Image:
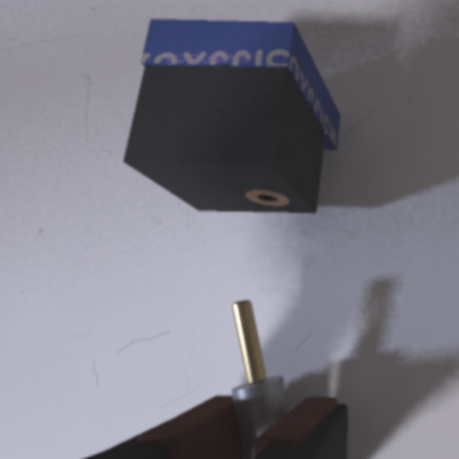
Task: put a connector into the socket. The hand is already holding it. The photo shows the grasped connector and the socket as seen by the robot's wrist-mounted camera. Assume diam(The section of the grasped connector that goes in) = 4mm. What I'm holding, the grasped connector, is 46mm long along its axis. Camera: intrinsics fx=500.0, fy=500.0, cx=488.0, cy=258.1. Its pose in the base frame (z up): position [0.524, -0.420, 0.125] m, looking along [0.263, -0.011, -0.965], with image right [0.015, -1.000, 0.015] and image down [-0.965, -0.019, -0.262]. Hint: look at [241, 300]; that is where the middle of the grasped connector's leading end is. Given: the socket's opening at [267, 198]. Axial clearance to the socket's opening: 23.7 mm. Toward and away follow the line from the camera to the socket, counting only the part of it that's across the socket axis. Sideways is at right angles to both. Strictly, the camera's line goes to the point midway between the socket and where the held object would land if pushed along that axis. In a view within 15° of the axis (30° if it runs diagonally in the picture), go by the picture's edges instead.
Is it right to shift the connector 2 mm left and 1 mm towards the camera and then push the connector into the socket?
Not yet. That move goes the wrong way. Swing the connector's tail end 18° left and 8° towards the camera, pivoting on its tip. Shift the connector 2 mm right and 1 mm towards the camera. Then guide it straight in.

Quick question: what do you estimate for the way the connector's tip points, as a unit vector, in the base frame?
[0.94, 0.22, 0.25]

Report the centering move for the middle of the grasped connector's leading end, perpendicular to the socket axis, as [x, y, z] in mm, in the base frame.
[0.0, -2.7, 0.2]

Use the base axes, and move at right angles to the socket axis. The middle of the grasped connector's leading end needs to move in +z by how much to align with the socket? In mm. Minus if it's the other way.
0

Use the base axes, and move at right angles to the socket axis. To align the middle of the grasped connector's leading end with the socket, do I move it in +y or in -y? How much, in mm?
-y, 3 mm
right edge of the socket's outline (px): [278, 199]
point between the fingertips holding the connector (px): [275, 446]
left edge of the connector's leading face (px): [233, 302]
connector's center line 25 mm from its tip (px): [264, 414]
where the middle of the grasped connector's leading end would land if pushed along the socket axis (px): [256, 198]
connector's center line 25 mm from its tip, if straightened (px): [223, 422]
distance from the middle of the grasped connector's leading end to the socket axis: 3 mm
